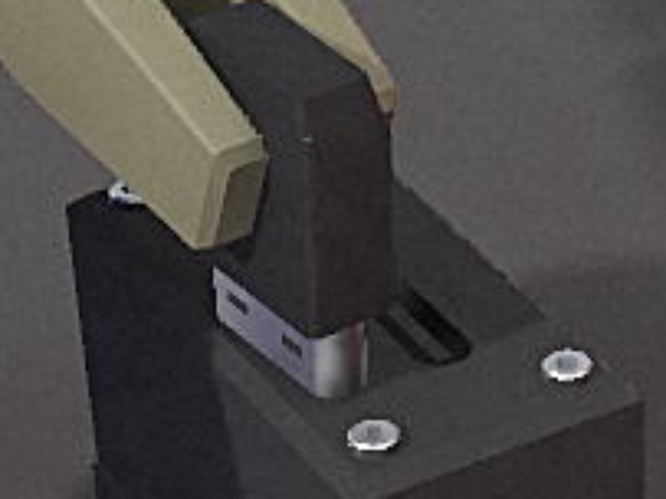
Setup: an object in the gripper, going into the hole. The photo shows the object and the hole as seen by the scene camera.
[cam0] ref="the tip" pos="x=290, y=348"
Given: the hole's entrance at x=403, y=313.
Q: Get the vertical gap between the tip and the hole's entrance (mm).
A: 0.5

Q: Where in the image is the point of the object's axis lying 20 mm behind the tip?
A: x=283, y=178

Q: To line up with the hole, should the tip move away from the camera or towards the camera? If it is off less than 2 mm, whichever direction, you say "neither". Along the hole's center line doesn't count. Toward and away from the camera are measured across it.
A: away

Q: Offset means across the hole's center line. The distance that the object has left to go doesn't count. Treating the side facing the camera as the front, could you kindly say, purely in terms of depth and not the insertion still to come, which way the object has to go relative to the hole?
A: Toward the back

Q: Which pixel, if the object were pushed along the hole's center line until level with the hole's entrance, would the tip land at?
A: x=291, y=352

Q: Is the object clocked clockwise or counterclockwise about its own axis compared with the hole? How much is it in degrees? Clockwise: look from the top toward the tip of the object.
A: 7° counterclockwise

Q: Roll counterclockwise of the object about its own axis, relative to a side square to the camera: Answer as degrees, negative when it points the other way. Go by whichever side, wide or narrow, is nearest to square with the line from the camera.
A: 33

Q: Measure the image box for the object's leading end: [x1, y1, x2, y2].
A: [217, 297, 365, 400]

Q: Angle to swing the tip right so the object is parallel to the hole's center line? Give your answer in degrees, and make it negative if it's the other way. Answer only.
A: 2

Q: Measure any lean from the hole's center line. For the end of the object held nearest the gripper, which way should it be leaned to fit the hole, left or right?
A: left

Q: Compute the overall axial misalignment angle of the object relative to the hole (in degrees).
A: 2
